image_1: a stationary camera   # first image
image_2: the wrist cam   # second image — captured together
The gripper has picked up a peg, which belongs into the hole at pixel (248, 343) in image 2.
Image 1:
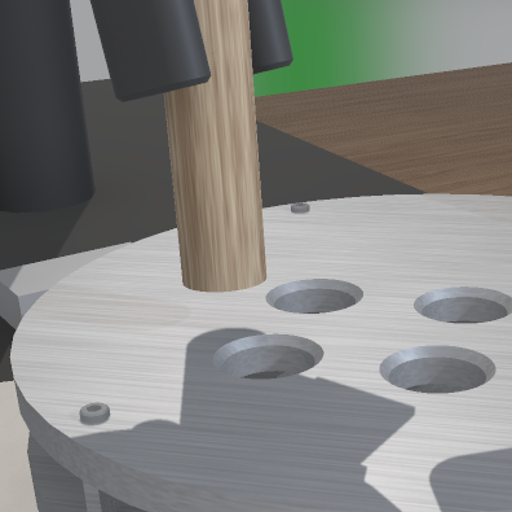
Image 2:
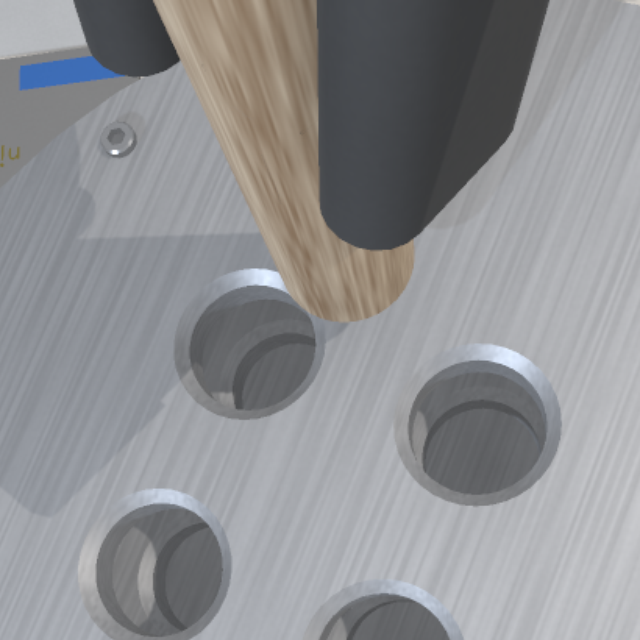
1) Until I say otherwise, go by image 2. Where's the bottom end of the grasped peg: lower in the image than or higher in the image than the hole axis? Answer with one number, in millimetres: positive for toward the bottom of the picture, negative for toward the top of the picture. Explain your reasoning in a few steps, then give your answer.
Bottom at [346, 257], hole at [248, 343]
Gap along the axis ≈ 11.1 mm
Pushed straight in, it lands at [359, 288]
Its miss has a component of 48.7 px toward the top of the picture
Scale that way ≈ 6.7 px/mm
Offset = 48.7 / 6.7 = 7.3 mm
So: -7.3
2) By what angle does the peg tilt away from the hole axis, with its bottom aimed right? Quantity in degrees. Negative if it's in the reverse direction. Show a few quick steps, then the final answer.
Bottom at [346, 257]
30 mm back along its center line: [314, 137]
If it were straight, that would be at [296, 139]
The difference has a component of 17.9 px right
At about 9.89 px/mm, that's 17.9 / 9.89 = 1.8 mm
Its upper end leans asin(1.8 / 30) = 3° that way, so its bottom points left
So: -3
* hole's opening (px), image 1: [268, 355]
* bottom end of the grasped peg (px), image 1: [224, 279]
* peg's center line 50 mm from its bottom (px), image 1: [203, 29]
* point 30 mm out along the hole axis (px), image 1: [258, 210]
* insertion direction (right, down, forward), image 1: [0.04, 0.90, 0.44]
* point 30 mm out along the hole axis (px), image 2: [177, 262]
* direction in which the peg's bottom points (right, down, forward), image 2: [0.11, 0.18, 0.98]
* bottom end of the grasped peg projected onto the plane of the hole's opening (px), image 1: [228, 328]
